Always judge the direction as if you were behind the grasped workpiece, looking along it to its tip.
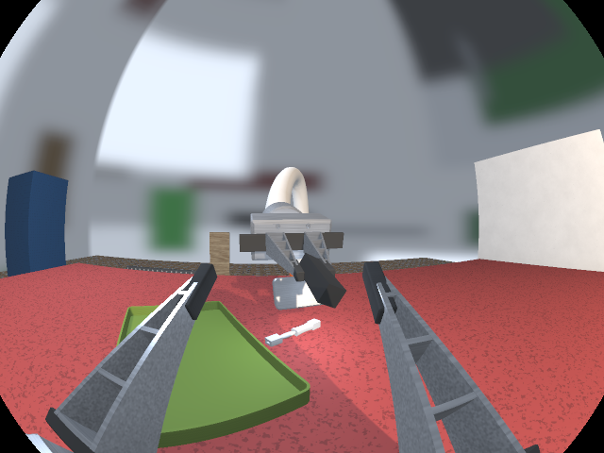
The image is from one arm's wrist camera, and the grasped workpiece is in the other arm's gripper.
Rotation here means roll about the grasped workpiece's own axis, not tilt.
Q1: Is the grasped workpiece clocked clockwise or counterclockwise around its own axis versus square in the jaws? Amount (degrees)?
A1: counterclockwise, 27°
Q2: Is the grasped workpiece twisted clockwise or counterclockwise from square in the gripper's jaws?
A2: counterclockwise
